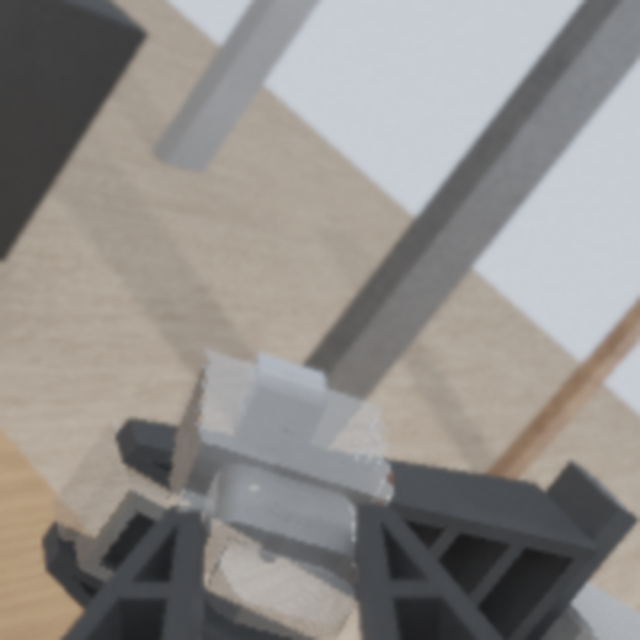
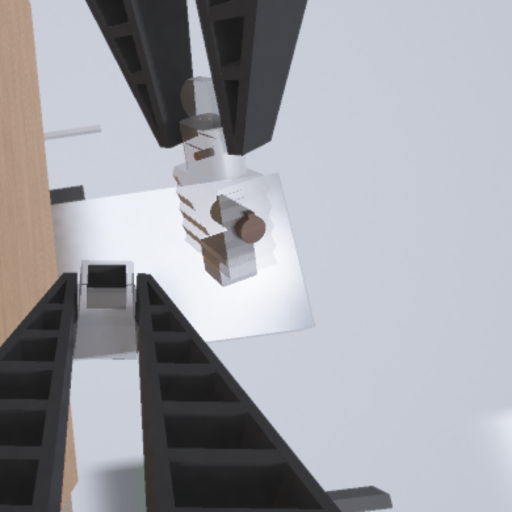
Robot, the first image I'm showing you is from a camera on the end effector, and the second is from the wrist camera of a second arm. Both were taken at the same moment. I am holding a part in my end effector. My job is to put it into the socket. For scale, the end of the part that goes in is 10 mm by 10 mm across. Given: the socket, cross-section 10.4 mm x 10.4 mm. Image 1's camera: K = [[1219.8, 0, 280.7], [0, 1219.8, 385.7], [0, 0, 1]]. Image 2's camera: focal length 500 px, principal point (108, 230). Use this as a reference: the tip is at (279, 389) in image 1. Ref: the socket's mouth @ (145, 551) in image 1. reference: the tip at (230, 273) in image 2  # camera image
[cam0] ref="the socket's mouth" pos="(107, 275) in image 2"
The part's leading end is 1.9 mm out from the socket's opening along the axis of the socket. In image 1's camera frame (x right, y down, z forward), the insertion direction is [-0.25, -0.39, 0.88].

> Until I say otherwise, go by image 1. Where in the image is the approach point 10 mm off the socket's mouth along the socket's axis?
(156, 587)
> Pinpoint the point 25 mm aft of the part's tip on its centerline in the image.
(279, 487)
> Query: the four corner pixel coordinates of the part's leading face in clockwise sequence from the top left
(260, 352), (321, 372), (297, 424), (237, 405)
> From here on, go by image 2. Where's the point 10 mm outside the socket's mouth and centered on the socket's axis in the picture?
(107, 244)
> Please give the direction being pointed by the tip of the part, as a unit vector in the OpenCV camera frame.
[0.22, 0.89, 0.40]
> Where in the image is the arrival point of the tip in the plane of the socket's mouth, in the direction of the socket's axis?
(229, 279)
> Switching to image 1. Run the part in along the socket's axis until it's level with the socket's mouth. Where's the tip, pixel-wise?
(275, 384)
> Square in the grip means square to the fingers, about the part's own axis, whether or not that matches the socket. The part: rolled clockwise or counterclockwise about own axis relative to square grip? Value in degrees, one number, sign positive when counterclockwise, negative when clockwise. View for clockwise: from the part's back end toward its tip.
-21
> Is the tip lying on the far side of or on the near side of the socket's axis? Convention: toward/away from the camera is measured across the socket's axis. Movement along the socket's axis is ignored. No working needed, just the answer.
near side
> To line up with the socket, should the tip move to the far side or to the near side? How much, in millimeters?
17.2 mm to the far side
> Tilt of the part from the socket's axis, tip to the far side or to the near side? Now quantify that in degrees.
1° to the near side
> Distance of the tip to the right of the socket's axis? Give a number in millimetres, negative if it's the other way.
27.9
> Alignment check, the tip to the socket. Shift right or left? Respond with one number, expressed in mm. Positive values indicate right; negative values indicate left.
-27.9
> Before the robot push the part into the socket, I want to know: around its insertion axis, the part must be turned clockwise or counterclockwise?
Clockwise
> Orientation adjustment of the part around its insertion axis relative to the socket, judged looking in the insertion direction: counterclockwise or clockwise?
clockwise
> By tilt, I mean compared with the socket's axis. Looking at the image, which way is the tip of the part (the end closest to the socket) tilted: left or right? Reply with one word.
right
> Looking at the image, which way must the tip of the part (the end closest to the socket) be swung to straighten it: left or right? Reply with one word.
left
